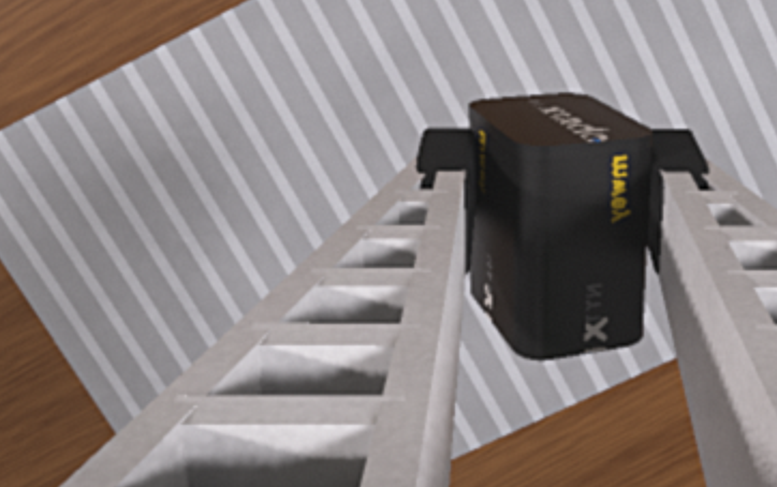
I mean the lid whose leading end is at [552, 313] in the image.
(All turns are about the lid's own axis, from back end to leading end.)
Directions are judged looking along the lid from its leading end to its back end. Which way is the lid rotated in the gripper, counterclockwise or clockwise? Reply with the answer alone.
Clockwise

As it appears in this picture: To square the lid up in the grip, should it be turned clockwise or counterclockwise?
Clockwise

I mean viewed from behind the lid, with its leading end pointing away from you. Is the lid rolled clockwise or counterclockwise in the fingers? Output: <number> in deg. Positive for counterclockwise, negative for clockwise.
19

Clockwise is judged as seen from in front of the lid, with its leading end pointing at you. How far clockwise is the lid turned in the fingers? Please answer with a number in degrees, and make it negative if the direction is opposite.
19
